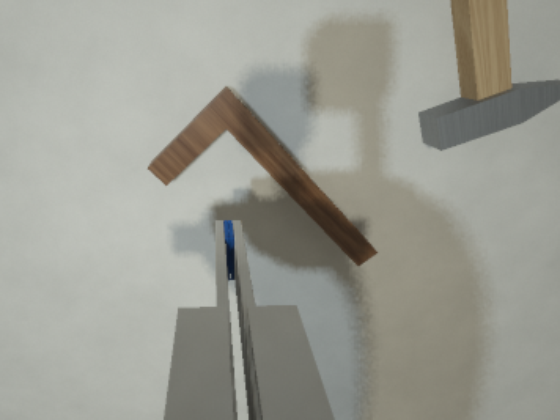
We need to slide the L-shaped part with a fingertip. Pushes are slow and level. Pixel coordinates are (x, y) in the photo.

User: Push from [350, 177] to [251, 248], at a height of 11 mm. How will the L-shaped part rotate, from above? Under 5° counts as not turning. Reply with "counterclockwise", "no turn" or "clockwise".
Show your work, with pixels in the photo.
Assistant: In the photo, it goes mostly left.
The center of mass is at [269, 173].
The push's line passes below the center of mass.
Pushing left, below the center of mass, turns it clockwise.
Answer: clockwise
